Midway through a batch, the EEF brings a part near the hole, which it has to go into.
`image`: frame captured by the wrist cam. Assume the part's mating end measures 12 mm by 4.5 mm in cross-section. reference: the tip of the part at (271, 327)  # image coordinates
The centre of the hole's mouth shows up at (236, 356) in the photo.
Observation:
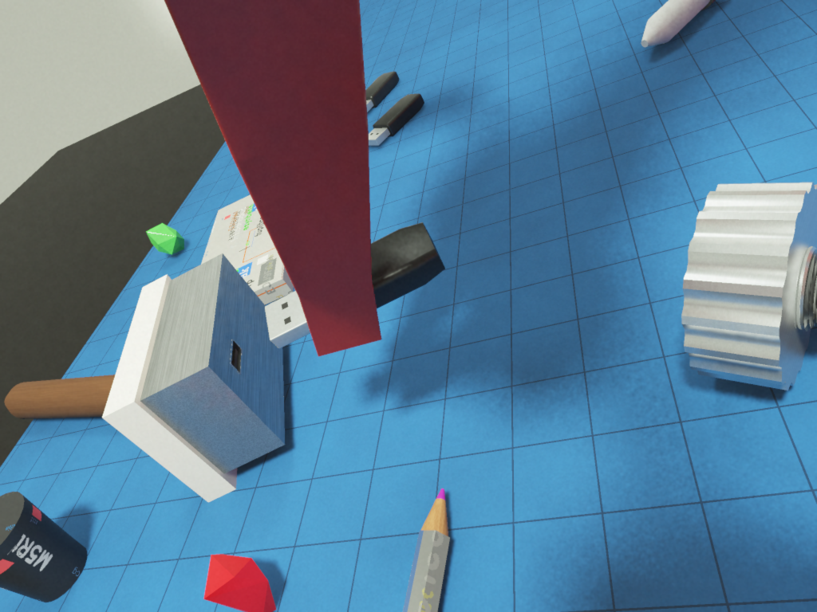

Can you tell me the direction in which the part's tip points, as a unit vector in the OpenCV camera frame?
[-0.89, 0.44, 0.10]

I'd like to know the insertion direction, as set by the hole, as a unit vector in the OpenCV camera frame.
[-0.89, 0.44, 0.10]

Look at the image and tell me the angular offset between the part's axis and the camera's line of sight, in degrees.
71°

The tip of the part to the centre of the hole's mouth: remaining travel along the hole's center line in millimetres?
28.6 mm

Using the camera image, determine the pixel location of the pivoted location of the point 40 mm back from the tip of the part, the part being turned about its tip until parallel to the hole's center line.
(409, 257)

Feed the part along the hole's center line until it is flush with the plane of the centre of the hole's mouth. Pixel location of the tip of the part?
(177, 375)

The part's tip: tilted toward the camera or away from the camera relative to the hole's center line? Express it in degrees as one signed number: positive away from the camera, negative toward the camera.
0

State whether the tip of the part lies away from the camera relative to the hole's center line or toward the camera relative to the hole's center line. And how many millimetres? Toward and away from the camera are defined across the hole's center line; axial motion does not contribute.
Toward, 39.7 mm

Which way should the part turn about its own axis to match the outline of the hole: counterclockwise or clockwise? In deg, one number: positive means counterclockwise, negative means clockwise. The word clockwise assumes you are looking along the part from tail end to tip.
-12
